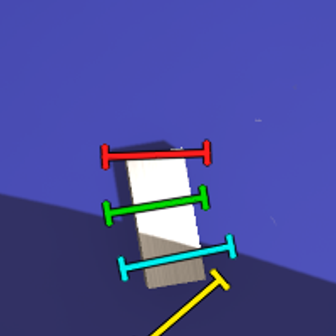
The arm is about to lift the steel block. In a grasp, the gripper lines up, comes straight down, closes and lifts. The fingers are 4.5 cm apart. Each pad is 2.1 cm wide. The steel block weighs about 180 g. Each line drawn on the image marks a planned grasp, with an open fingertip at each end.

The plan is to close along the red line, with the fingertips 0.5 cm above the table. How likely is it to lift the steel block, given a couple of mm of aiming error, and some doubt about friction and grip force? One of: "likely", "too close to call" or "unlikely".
likely
